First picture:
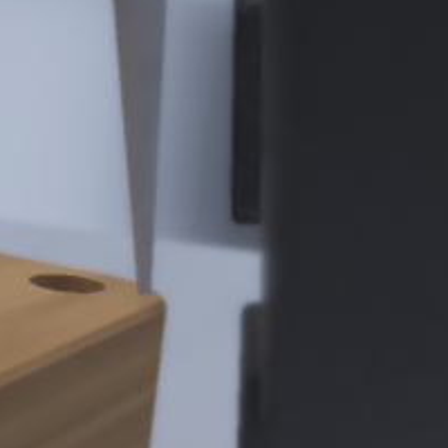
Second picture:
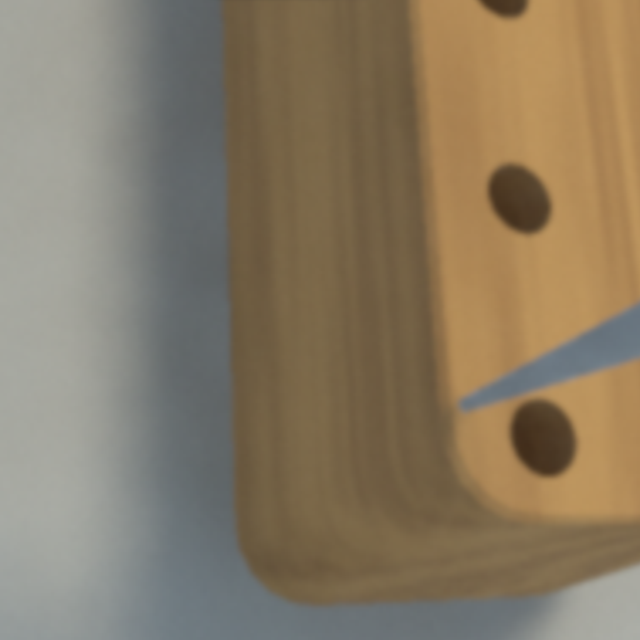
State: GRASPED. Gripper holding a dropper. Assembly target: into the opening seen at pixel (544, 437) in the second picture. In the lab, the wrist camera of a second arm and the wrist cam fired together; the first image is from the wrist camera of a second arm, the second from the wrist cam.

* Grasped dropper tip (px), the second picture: (464, 405)
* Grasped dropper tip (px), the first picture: (144, 293)
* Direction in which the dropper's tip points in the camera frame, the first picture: [0.02, 0.97, 0.26]
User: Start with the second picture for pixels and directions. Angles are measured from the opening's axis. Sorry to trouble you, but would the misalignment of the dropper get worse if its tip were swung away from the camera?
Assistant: No
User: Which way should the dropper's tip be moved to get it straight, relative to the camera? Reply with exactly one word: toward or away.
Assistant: away
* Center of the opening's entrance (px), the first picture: (67, 283)
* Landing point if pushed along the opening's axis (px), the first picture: (143, 305)
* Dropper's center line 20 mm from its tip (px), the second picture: (584, 354)
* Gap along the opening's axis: 1.5 mm
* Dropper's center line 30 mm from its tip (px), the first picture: (140, 49)
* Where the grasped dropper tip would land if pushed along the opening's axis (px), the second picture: (457, 408)
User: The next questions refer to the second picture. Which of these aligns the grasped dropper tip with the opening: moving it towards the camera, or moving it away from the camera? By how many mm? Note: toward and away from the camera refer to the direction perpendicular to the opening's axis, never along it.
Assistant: Away, 10.0 mm
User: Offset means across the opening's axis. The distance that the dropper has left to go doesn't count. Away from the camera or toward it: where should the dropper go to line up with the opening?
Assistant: Away from it
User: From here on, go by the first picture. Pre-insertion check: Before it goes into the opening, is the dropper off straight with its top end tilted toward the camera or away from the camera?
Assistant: Its top end is tilted 2° away from the camera.
